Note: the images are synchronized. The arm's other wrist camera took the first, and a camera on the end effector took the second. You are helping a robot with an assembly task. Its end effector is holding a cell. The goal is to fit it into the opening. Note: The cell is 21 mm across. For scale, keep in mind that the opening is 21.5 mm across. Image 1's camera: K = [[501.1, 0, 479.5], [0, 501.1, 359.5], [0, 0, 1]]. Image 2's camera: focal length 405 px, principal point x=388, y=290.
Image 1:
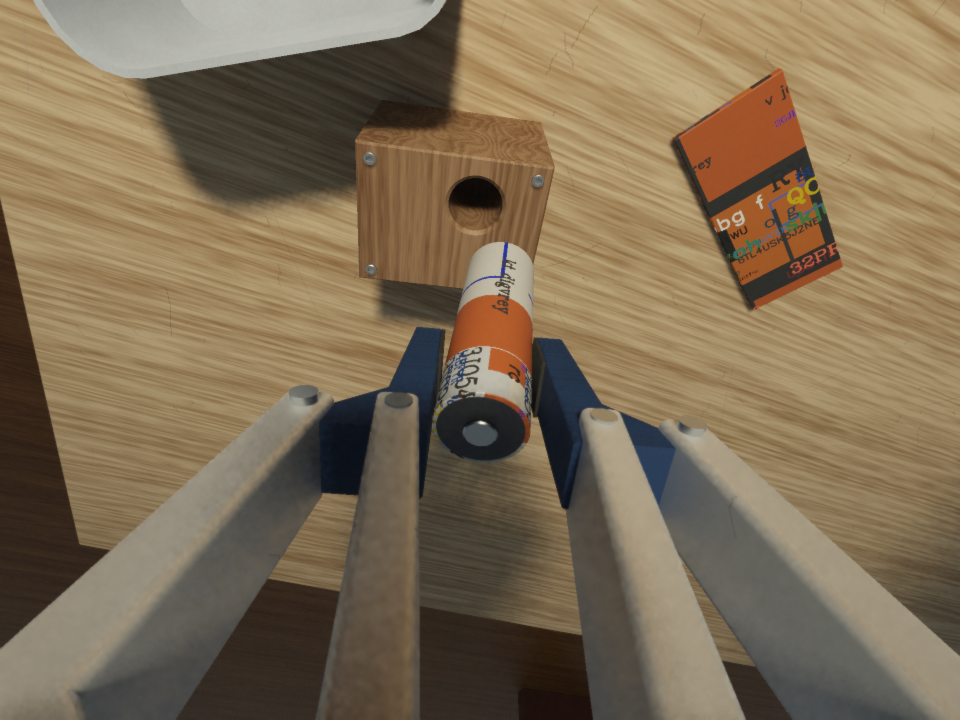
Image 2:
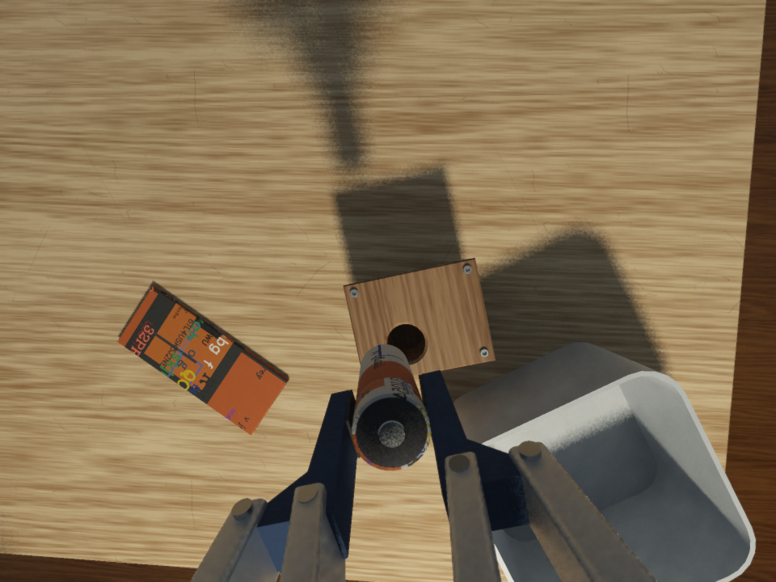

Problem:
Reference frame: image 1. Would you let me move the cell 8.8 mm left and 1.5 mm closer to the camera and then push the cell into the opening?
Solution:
No. Tilt the cell's back end 4.9 deg right, pivoting on its tip. Then make that move, and push it straight in.
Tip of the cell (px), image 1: x=500, y=272
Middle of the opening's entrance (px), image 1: x=475, y=206
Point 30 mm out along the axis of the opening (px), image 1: x=474, y=241
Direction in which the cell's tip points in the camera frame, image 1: [0.09, -0.61, 0.78]
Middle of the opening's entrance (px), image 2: x=406, y=343
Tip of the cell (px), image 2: x=384, y=368
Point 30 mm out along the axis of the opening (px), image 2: x=405, y=355
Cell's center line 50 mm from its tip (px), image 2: x=388, y=407
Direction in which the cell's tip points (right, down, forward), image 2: [-0.04, -0.05, 1.00]
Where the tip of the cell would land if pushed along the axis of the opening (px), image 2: x=390, y=346
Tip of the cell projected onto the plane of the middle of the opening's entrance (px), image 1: x=497, y=209
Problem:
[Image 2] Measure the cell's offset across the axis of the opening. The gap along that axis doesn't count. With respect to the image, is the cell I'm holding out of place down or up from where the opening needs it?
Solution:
down
